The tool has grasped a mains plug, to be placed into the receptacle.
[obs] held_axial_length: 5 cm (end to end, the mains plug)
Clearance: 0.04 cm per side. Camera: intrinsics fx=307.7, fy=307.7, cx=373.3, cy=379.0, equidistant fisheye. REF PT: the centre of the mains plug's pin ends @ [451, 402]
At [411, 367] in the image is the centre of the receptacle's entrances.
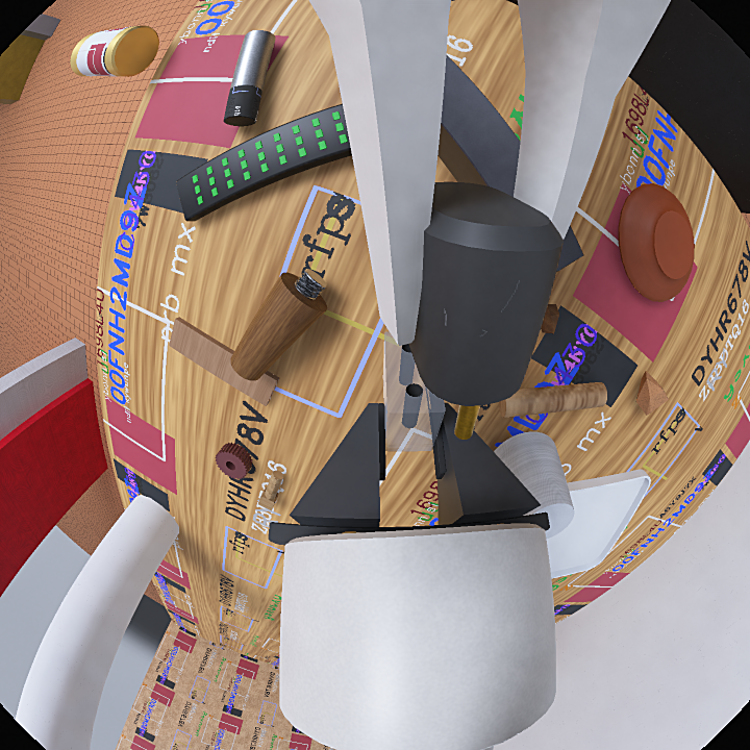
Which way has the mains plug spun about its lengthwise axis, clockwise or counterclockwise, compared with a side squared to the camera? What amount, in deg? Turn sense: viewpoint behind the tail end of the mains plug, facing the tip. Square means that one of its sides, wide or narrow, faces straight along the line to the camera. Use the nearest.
25° counterclockwise

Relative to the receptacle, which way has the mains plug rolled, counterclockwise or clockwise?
counterclockwise

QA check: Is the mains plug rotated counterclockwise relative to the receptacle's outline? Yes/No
Yes

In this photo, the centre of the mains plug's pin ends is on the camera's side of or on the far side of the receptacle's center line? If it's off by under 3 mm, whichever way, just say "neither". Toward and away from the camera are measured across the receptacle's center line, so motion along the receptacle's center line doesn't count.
camera's side

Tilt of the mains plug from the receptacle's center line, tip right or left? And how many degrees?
5° right

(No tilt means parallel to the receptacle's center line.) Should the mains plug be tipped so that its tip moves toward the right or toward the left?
Its tip should move toward the left.

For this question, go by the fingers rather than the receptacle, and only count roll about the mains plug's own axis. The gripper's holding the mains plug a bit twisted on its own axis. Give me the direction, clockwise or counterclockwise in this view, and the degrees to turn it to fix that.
Counterclockwise, 13°
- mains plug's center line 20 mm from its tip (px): [460, 341]
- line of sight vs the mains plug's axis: 39°
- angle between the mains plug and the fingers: 5°
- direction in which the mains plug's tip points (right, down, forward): [0.09, 0.68, 0.72]
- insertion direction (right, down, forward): [0.00, 0.67, 0.74]
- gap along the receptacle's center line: 9 mm
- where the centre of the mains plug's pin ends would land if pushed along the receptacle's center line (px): [445, 423]
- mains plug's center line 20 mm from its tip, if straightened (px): [469, 342]
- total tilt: 5°
